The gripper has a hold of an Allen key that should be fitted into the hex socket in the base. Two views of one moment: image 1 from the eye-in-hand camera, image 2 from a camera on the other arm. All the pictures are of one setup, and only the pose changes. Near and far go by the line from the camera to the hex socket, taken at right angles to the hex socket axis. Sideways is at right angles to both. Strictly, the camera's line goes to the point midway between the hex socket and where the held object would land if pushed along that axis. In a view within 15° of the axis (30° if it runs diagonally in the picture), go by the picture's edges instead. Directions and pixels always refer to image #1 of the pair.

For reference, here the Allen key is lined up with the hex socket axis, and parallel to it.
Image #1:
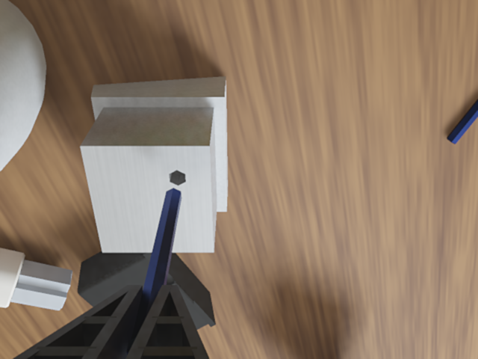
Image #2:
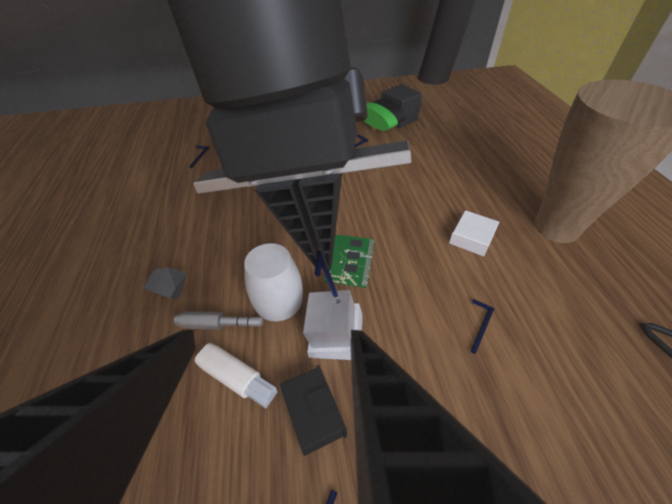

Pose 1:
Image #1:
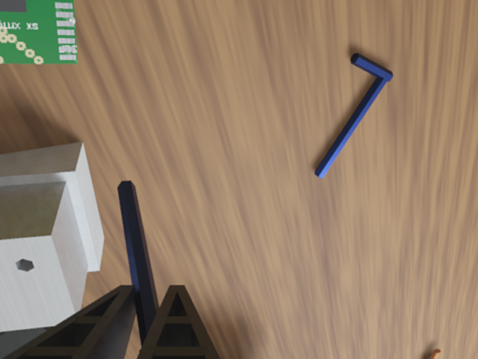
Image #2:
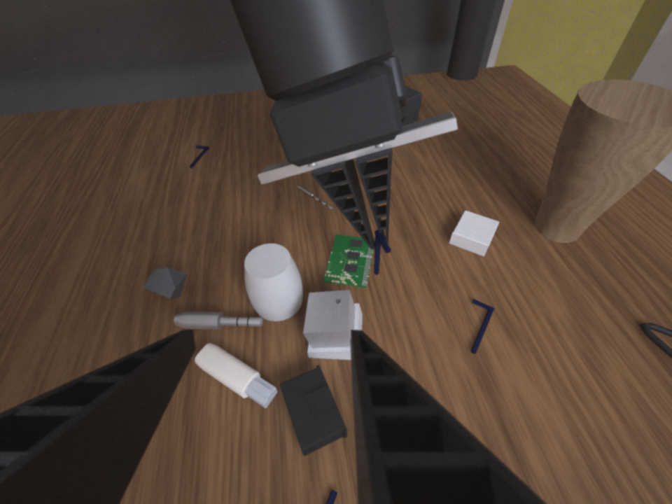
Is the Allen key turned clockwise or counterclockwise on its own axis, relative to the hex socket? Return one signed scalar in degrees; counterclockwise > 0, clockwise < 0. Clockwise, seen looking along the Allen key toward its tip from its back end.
+22.5

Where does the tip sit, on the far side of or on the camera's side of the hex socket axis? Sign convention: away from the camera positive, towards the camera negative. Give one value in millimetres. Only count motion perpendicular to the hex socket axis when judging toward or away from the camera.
-27.5

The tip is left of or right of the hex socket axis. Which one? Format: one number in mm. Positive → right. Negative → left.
+16.6
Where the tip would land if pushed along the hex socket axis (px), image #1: [126, 184]

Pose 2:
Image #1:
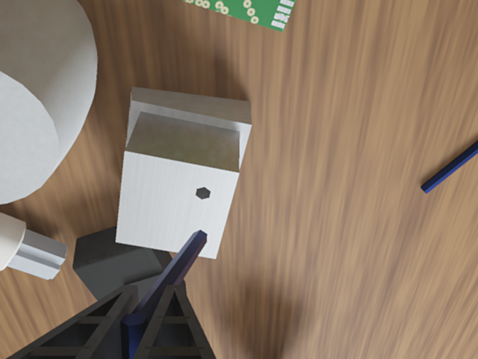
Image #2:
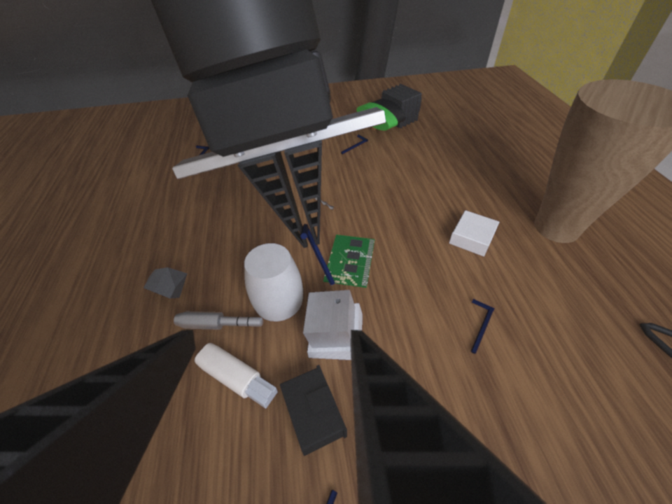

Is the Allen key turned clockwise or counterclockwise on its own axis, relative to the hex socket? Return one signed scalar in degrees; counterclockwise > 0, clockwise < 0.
+12.8

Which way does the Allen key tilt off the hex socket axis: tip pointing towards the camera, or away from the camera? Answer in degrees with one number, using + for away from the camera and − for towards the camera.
+22.1

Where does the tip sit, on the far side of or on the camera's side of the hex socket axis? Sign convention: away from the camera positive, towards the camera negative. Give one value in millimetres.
-1.1

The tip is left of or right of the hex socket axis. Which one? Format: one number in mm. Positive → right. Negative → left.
+0.6
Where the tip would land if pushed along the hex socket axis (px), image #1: [205, 190]

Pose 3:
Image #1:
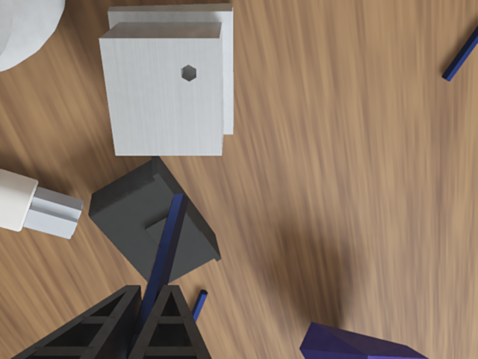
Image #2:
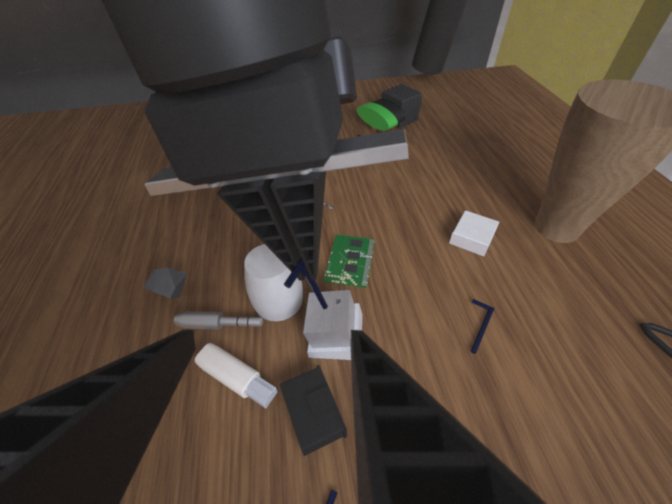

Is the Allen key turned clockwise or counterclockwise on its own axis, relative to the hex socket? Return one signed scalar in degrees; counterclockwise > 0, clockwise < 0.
-23.7

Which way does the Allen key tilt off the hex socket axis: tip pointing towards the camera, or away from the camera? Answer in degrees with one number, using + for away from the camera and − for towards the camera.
-1.5

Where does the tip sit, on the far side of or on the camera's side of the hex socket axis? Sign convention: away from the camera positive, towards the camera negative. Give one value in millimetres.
+19.5

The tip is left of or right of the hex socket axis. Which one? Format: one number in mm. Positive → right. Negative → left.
+5.2
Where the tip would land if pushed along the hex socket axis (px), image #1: [190, 149]

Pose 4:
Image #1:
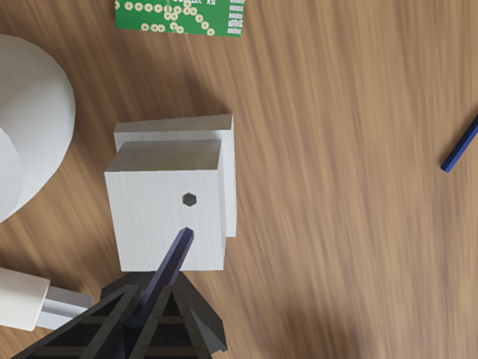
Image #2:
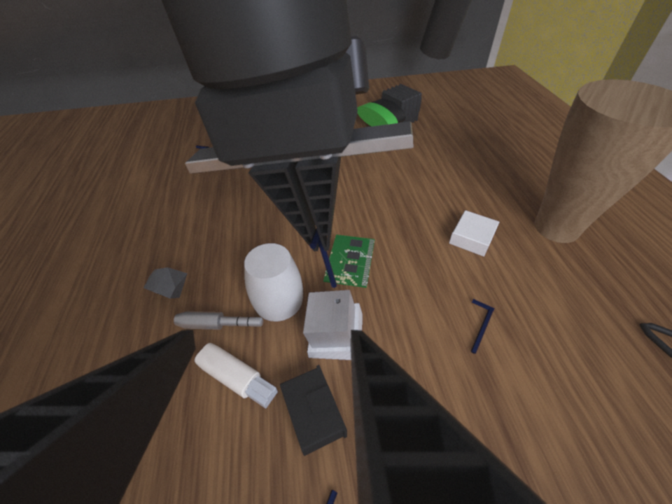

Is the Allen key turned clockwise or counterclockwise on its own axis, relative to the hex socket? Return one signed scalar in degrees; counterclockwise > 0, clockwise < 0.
-1.9

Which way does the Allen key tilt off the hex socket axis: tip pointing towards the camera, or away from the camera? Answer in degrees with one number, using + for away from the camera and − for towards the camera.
+12.0

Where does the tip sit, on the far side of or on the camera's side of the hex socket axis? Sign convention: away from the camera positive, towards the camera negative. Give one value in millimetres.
-0.4

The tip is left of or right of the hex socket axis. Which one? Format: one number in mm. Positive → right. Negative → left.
+1.3
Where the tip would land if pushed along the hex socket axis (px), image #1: [194, 199]
